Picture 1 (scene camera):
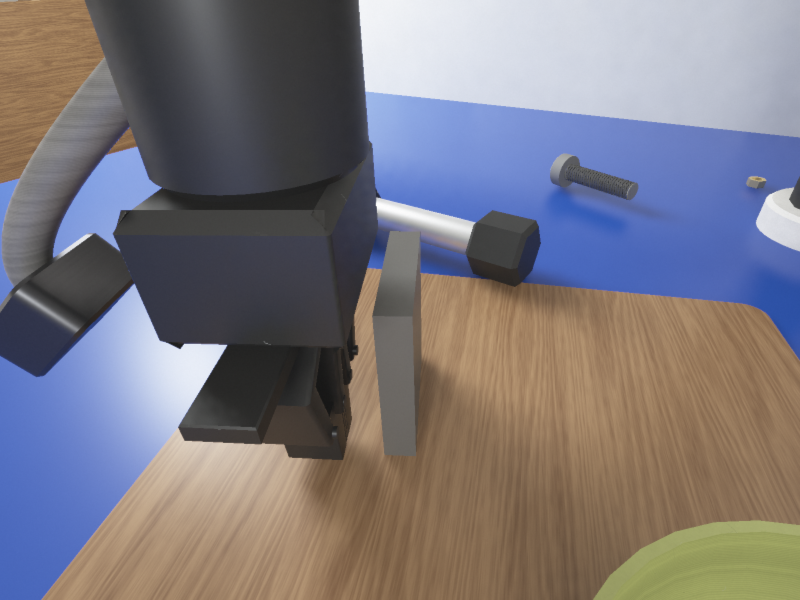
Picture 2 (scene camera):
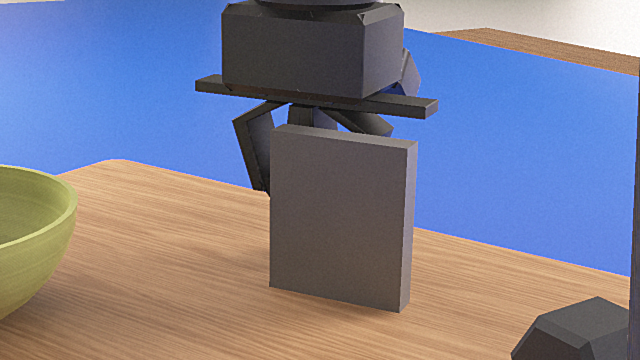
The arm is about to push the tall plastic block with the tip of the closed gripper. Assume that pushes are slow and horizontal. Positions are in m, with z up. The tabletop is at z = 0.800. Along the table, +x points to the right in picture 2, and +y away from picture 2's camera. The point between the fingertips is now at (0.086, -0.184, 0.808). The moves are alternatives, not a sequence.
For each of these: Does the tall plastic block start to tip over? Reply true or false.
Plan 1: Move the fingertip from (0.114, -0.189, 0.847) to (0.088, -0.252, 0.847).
true
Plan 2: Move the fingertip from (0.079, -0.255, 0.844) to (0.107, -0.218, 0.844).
true
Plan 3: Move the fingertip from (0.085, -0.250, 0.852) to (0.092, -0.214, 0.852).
true
